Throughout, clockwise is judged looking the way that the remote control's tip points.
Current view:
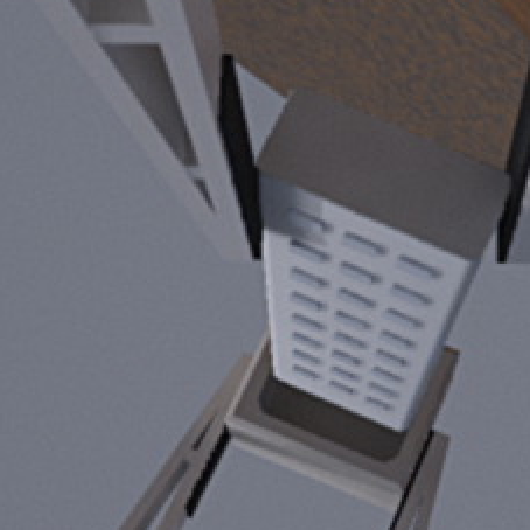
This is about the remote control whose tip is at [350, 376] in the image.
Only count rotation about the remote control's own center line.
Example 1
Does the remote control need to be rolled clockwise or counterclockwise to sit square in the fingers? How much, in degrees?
Counterclockwise, 23 degrees
